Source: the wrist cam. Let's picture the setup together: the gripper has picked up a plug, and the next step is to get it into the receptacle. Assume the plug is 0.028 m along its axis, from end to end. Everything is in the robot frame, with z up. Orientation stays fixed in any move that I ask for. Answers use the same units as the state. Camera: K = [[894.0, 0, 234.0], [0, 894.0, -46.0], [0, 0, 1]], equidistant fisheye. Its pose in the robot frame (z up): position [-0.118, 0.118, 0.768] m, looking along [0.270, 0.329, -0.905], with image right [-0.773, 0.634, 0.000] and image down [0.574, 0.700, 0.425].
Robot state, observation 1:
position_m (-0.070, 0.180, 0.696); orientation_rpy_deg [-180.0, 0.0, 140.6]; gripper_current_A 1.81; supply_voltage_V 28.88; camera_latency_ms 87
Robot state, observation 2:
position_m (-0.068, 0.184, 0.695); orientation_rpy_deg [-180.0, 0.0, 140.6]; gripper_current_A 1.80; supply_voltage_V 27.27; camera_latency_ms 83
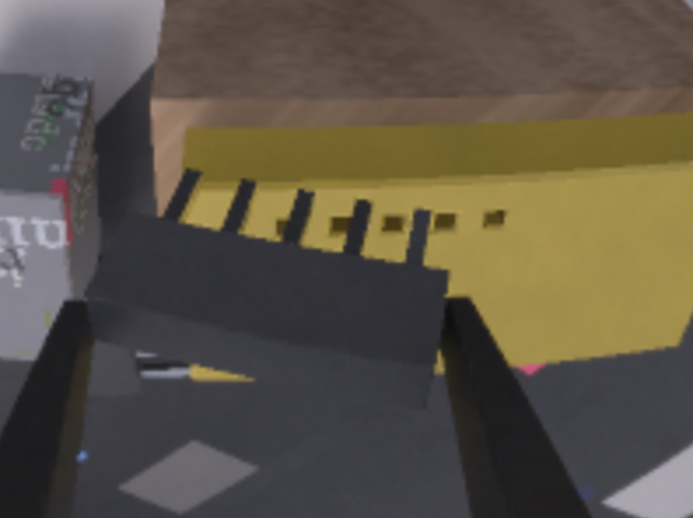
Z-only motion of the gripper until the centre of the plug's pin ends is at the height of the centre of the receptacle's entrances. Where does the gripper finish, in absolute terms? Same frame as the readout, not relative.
(-0.068, 0.184, 0.689)
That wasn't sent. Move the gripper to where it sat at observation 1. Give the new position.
(-0.070, 0.180, 0.696)
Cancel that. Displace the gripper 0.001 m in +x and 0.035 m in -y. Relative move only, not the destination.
(0.001, -0.035, 0.000)
